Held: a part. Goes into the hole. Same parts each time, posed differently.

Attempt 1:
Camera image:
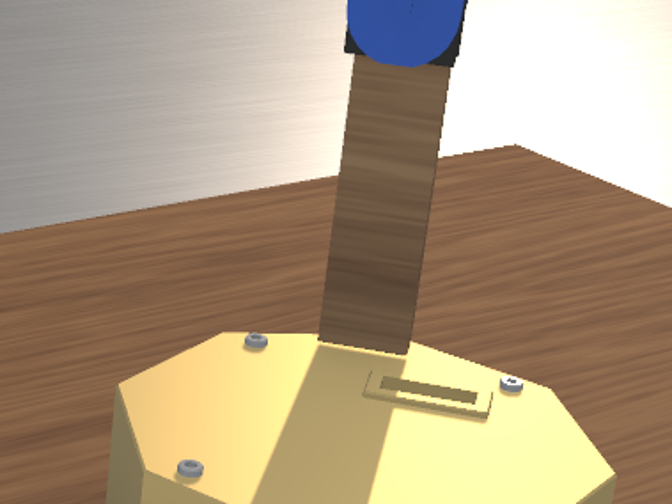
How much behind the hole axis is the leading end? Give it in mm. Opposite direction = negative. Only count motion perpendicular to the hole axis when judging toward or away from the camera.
18.9

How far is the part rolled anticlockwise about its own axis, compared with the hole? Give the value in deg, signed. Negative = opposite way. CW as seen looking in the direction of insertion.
0

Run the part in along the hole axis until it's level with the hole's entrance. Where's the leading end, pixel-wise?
[363, 344]

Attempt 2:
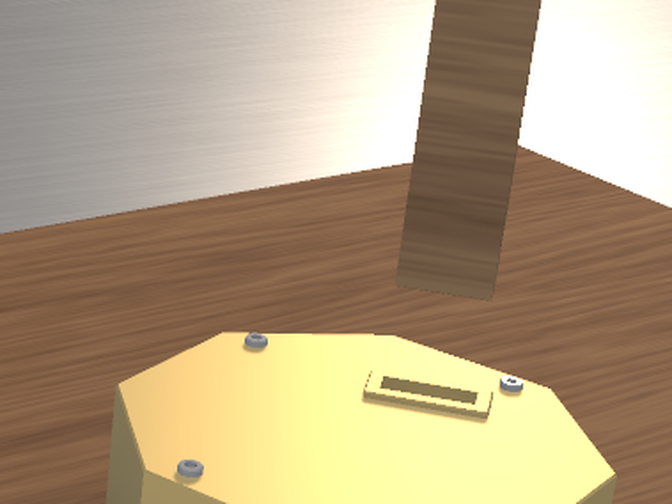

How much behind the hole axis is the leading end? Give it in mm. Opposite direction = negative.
0.0

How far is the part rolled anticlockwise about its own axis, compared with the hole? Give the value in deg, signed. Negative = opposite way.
0

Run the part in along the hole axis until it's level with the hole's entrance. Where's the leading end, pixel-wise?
[428, 390]

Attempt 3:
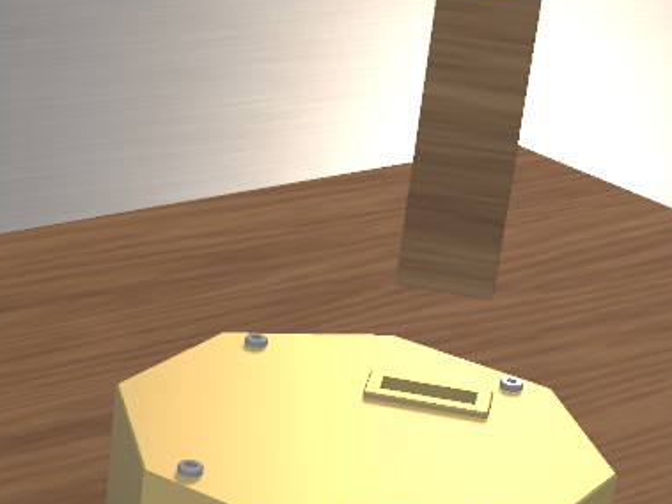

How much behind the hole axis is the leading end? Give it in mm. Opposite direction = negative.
0.1

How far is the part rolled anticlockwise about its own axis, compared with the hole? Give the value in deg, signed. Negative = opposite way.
0

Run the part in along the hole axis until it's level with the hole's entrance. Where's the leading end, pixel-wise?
[429, 389]
